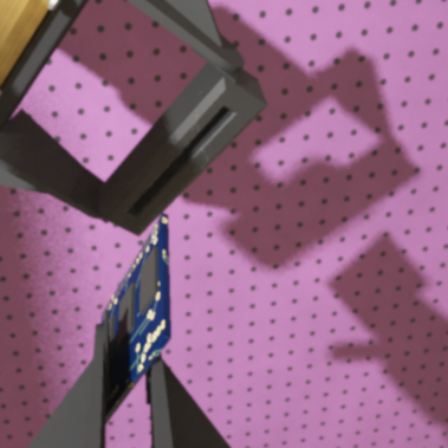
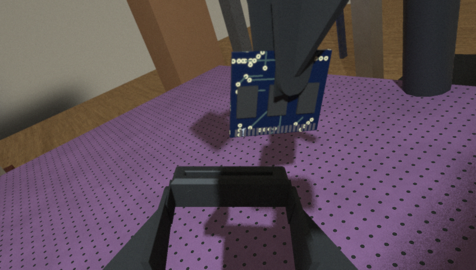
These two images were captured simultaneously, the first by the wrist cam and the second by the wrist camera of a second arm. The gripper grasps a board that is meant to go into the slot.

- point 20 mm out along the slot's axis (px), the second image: (229, 137)
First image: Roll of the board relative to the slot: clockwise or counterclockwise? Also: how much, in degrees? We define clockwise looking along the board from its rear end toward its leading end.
13 degrees counterclockwise
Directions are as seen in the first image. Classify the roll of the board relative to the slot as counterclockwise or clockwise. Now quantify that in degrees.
13 degrees counterclockwise
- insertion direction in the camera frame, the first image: [0.00, -0.65, 0.76]
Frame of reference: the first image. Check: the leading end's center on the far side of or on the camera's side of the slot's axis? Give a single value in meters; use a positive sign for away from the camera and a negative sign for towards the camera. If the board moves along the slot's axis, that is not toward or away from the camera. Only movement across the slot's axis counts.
0.0157
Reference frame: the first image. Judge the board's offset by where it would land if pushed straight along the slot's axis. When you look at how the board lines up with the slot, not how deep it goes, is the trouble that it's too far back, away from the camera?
Yes
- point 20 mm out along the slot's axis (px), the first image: (182, 214)
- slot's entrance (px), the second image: (229, 173)
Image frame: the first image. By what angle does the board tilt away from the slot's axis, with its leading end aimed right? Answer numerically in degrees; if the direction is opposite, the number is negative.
3
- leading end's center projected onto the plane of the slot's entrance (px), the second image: (271, 174)
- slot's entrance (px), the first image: (176, 166)
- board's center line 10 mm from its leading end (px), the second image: (276, 113)
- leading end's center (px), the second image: (274, 133)
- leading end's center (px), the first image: (132, 267)
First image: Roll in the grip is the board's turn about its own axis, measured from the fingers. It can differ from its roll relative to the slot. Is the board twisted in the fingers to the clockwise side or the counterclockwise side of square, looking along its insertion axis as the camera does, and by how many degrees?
the clockwise side, 23 degrees
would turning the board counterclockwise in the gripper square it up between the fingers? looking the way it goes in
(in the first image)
yes
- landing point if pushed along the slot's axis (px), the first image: (130, 211)
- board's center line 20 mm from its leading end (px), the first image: (130, 327)
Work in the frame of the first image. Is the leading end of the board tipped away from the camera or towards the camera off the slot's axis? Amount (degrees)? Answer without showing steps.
1 degree away
